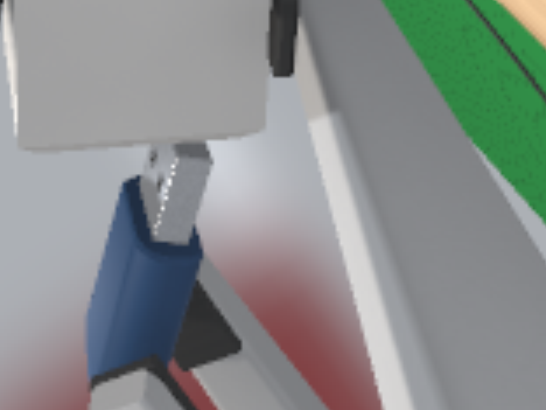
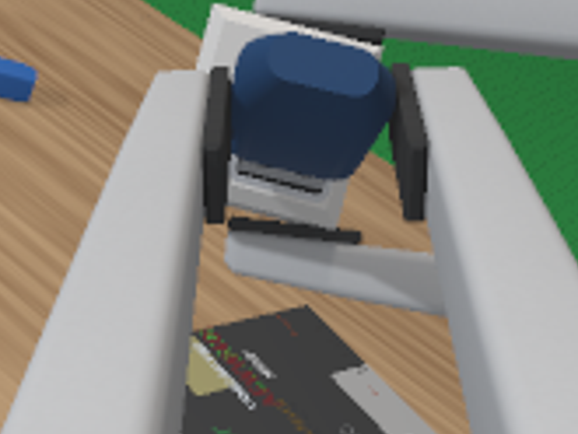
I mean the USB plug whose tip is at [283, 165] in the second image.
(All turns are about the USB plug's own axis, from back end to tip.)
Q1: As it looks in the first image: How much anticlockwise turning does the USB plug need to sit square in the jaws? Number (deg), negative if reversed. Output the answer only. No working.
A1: -13
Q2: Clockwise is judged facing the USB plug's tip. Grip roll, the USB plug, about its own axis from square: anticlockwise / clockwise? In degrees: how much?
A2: 13 deg anticlockwise
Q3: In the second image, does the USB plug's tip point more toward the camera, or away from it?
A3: Away
